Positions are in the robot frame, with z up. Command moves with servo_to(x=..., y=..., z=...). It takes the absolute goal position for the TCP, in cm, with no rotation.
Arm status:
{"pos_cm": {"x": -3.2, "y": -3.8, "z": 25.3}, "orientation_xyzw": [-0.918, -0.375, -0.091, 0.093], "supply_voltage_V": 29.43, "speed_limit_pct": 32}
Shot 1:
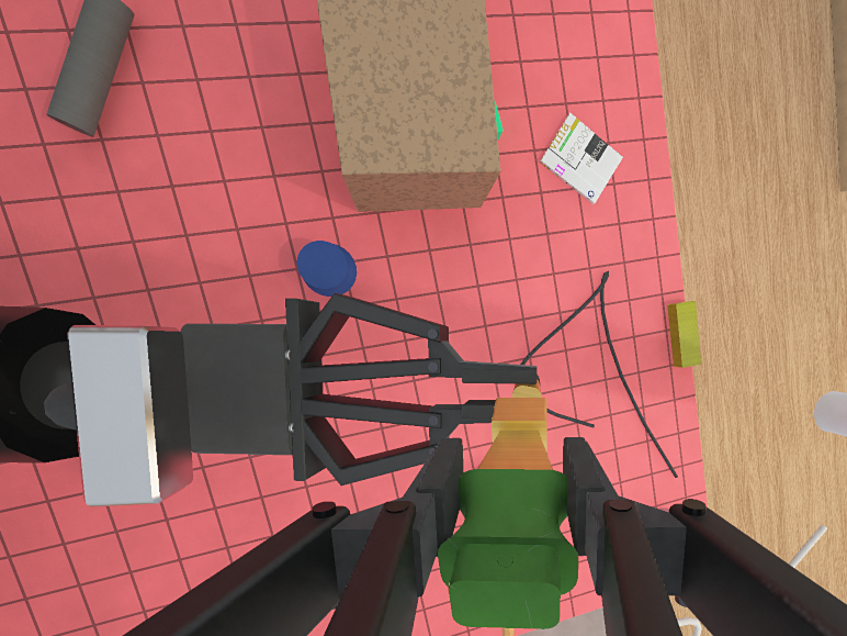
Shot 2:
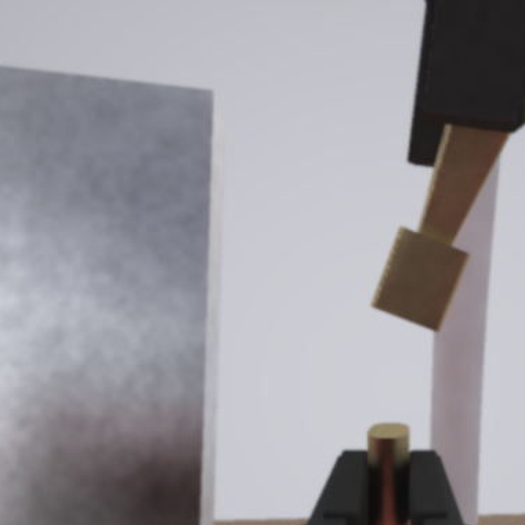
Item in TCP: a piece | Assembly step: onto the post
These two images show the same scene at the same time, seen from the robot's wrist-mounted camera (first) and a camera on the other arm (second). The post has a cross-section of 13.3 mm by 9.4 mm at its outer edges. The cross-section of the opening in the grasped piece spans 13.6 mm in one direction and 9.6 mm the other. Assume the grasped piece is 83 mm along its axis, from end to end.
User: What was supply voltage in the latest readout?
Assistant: 29.43 V
